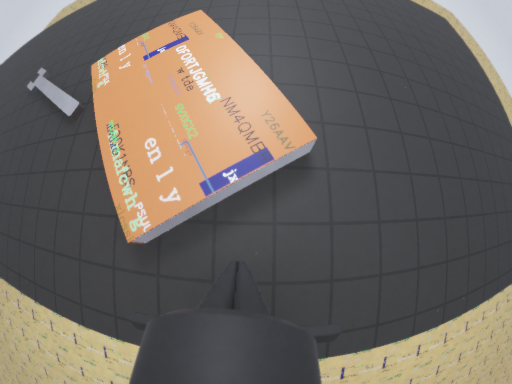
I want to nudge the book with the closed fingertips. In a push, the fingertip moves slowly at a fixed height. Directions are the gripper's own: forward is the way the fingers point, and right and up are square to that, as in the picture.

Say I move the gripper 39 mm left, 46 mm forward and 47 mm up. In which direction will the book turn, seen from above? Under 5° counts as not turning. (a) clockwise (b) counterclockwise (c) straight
c

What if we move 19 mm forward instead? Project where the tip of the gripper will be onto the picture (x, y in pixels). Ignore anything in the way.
[240, 242]

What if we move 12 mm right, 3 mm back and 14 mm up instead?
[259, 252]

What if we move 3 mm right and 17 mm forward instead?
[245, 244]

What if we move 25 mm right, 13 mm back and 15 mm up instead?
[285, 264]
